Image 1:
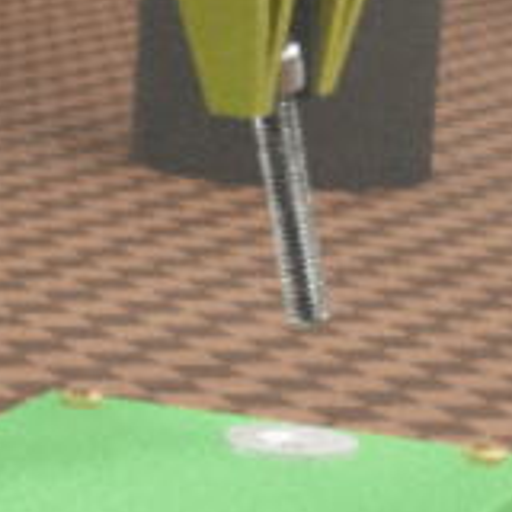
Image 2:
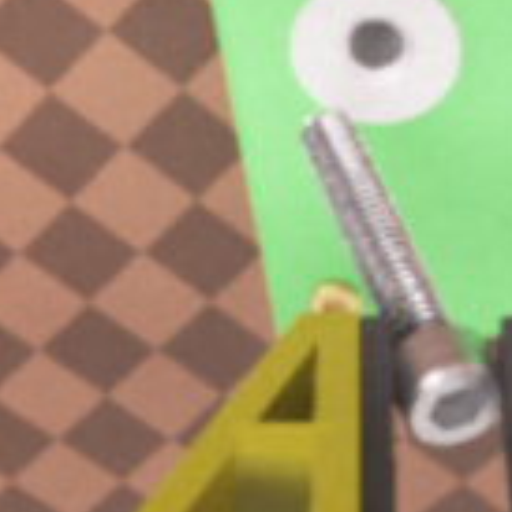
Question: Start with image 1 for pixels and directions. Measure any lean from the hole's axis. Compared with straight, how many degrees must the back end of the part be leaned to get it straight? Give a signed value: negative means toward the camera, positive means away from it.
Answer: +16°
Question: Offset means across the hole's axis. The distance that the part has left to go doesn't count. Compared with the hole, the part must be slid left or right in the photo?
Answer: Left
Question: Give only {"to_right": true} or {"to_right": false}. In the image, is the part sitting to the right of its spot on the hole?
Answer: {"to_right": true}
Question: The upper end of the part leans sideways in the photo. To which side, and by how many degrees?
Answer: Left, 12°
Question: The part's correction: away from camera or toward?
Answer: Toward the camera.
